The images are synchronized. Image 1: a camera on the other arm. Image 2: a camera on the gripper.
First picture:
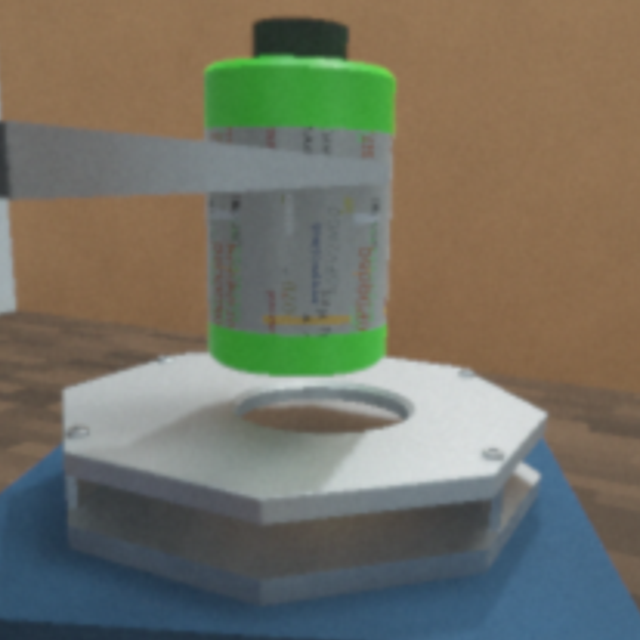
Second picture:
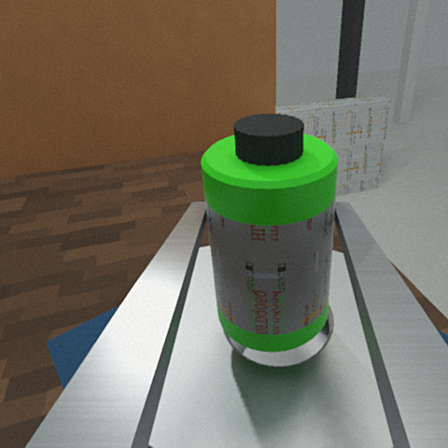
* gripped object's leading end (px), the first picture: [297, 358]
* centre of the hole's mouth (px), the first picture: [323, 404]
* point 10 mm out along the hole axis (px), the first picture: [324, 374]
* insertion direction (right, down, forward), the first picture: [-0.03, 0.96, 0.27]
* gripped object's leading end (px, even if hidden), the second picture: [272, 307]
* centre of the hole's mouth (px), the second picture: [277, 316]
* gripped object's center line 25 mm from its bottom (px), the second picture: [271, 268]
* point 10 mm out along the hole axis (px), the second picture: [278, 302]
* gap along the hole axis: 16.4 mm
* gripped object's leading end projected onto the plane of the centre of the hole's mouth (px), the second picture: [272, 330]
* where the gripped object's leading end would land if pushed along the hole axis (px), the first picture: [296, 407]

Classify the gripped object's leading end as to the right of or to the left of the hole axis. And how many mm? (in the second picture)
2.8 mm left

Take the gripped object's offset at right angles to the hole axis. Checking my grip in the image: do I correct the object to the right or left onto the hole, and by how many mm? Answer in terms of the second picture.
Right, 2.8 mm

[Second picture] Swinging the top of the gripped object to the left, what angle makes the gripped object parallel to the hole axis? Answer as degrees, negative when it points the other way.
-0.9

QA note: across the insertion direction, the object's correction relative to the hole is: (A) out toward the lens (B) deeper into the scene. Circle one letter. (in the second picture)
B

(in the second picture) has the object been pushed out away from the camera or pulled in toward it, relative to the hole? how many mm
pulled in toward the camera, 9.3 mm

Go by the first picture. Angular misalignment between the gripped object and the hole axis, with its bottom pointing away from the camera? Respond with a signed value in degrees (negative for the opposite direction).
-0.7
